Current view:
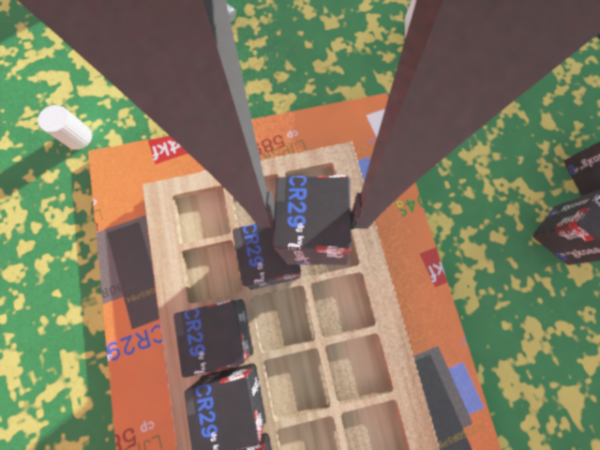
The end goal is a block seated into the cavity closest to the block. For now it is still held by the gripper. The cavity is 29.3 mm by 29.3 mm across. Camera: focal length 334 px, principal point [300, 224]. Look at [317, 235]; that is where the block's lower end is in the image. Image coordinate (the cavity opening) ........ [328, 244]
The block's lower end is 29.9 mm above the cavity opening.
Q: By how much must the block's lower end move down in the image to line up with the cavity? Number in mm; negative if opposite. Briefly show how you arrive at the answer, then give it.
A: Lower end at [317, 235], cavity at [328, 244]
Gap along the axis ≈ 29.9 mm
Pushed straight in, it lands at [313, 245]
Its miss has a component of 0.8 px down in the image
Scale that way ≈ 1.79 px/mm
Offset = 0.8 / 1.79 = 0.4 mm
Answer: -0.4

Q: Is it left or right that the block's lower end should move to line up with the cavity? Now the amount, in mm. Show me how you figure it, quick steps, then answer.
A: Lower end at [317, 235], cavity at [328, 244]
Gap along the axis ≈ 29.9 mm
Pushed straight in, it lands at [313, 245]
Its miss has a component of 14.5 px left
Scale that way ≈ 1.81 px/mm
Offset = 14.5 / 1.81 = 8.0 mm
Answer: 8.0 mm right

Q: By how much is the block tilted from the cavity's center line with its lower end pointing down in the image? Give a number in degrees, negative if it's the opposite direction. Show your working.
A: Lower end at [317, 235]
30 mm back along its center line: [313, 215]
If it were straight, that would be at [322, 219]
The difference has a component of 4.4 px up in the image
At about 2.56 px/mm, that's 4.4 / 2.56 = 1.7 mm
Its back end leans asin(1.7 / 30) = 3° that way, so its lower end points down in the image
Answer: 3

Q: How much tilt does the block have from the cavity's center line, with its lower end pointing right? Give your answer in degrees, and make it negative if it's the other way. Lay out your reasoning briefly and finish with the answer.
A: Lower end at [317, 235]
30 mm back along its center line: [313, 215]
If it were straight, that would be at [322, 219]
The difference has a component of 9.4 px left
At about 2.64 px/mm, that's 9.4 / 2.64 = 3.6 mm
Its back end leans asin(3.6 / 30) = 7° that way, so its lower end points right
Answer: 7

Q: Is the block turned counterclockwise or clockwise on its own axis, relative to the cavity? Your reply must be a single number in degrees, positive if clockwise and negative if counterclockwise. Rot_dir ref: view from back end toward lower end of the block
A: 14

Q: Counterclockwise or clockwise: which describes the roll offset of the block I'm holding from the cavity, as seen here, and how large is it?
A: Clockwise, 14°.
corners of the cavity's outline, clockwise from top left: [296, 225], [347, 214], [360, 265], [308, 276]
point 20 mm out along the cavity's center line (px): [332, 238]
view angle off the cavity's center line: 11 degrees
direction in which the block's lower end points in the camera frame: [0.10, 0.28, 0.95]
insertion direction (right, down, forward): [-0.02, 0.23, 0.97]
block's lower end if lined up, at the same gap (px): [334, 234]
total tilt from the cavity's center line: 8 degrees
